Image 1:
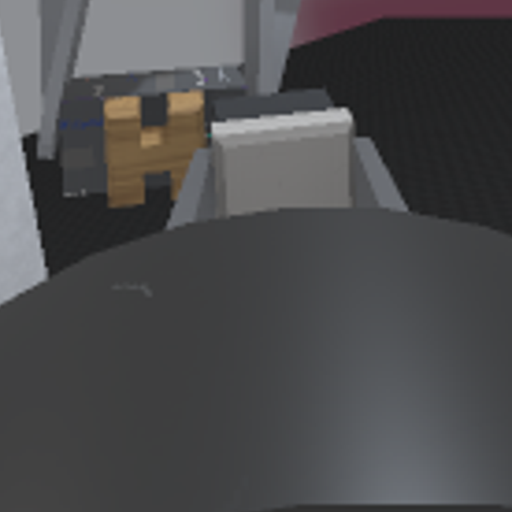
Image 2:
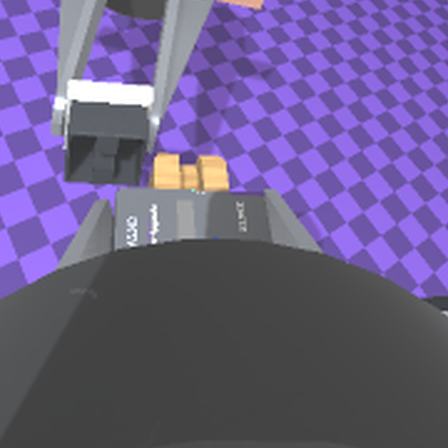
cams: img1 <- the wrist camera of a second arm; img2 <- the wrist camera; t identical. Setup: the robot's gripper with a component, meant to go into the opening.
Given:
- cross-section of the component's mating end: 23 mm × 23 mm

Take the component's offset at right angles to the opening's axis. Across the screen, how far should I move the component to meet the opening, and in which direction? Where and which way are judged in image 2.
26.3 mm to the left
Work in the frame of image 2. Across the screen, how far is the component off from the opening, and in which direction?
26.3 mm to the right
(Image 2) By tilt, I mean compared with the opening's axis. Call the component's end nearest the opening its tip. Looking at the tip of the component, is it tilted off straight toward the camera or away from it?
Toward
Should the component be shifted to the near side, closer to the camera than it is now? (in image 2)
Yes
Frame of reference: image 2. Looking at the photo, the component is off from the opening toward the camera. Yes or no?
No
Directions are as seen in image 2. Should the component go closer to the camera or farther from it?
Closer
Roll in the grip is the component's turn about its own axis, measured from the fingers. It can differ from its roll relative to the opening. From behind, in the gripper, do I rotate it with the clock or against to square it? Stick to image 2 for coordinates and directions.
against
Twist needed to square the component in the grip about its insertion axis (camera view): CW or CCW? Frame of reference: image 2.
CCW
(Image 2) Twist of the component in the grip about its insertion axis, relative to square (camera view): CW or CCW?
CW
